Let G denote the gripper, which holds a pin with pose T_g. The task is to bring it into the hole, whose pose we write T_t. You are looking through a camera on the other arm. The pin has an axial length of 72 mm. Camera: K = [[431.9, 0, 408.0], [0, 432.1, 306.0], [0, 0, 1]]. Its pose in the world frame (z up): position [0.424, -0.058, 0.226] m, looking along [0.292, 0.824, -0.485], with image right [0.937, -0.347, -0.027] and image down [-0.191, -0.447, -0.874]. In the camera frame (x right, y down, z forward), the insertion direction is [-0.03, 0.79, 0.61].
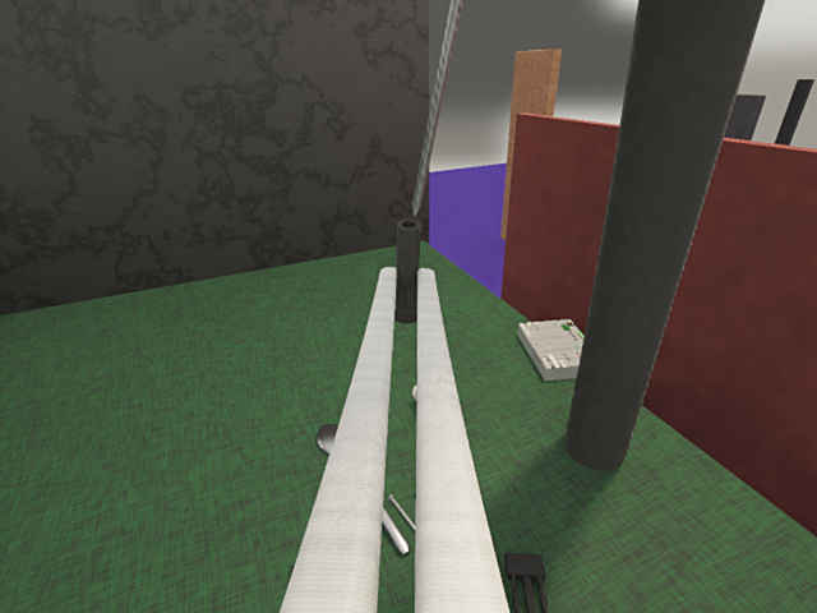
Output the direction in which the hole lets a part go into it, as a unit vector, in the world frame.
[0.00, 0.16, -0.99]
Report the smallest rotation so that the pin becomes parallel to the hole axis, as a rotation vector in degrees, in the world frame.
[-7, -5, -1]
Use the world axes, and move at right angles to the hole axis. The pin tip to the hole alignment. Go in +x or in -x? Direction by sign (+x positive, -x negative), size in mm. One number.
-0.7
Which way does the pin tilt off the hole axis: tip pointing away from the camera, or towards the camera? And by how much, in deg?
5° away
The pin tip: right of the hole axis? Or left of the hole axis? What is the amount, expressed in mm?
1.3 mm right
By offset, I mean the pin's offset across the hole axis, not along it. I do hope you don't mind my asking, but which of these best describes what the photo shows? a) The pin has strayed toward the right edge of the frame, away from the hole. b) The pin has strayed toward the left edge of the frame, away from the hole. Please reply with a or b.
a
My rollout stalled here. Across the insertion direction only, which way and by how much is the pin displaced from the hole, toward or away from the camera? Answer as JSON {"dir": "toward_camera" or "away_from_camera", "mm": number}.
{"dir": "toward_camera", "mm": 1.2}
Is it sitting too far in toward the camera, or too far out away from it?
Too far in toward the camera
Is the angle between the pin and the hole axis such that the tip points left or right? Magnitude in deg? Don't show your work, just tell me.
8° left
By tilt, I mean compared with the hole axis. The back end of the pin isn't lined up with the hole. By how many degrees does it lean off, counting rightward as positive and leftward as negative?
+8°
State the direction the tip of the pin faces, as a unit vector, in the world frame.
[-0.09, 0.29, -0.95]
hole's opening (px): (409, 224)
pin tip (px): (414, 216)
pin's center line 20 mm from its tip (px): (429, 140)
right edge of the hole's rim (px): (416, 224)
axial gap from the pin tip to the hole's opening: 2.9 mm
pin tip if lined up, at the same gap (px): (409, 214)
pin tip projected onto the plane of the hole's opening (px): (413, 226)
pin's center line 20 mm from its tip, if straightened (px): (417, 136)
